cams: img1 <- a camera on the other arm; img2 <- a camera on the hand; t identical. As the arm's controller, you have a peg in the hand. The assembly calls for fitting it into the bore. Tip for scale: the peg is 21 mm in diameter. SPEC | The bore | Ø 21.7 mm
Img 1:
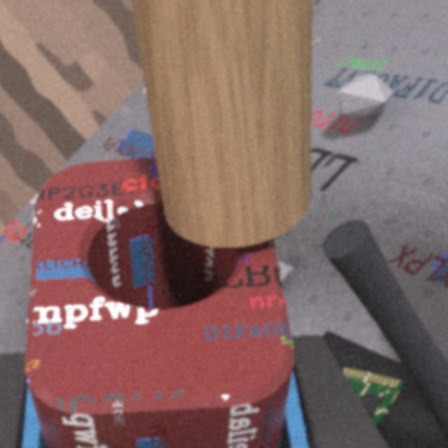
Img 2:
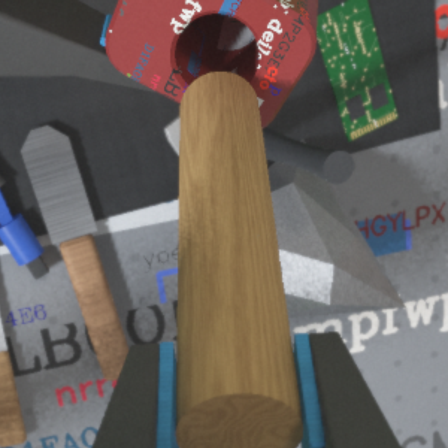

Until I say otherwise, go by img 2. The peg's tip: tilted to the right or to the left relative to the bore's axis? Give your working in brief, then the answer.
Tip at (219, 110)
50 mm back along its center line: (226, 222)
If it were straight, that would be at (195, 229)
The difference has a component of 28.0 px to the right
At about 4.53 px/mm, that's 28.0 / 4.53 = 6.2 mm
Its back end leans asin(6.2 / 50) = 7° that way, so its tip points to the left
Answer: Left
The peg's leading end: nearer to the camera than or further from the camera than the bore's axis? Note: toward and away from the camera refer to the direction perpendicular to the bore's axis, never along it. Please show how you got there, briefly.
Img 2: tip at (219, 110), bore at (216, 59)
Img 1: tip at (236, 201), bore at (161, 247)
Let g be the gap along the axis, d the offset away from img 2's camera, and s the offset to the right in img 2
s ≈ 3.4 mm
In img 2 it looks 11.9 mm out along the axis: 0.45 g + 0.89 d - 0.02 s = 11.9
In img 1 it looks 6.0 mm out along the axis: 0.72 g + 0.2 d + 0.66 s = 6.0
Solving: g = 1.7 mm, d = 12.6 mm
Answer: Further
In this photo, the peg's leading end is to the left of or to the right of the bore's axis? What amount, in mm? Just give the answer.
3.4 mm right
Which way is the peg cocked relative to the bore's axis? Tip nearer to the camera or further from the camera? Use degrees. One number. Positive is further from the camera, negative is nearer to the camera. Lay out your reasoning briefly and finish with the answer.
If it were straight, the peg would be seen about 30° from end-on
It's seen about 27° from end-on
Its back end leans 30 - 27 = 3° nearer to the camera, so its tip points further from the camera
Answer: 3
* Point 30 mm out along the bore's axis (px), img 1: (153, 48)
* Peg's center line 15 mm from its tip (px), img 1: (229, 104)
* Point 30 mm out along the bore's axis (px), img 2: (202, 123)
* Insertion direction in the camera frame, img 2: [0.14, -0.77, 0.63]
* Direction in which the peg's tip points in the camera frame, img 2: [0.01, -0.74, 0.67]
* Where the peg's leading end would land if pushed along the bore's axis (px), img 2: (219, 107)
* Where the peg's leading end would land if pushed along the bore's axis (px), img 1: (235, 209)
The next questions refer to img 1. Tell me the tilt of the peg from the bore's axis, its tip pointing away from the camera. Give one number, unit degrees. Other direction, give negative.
-5
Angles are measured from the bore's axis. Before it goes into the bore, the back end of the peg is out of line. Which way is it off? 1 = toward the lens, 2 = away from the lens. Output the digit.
2
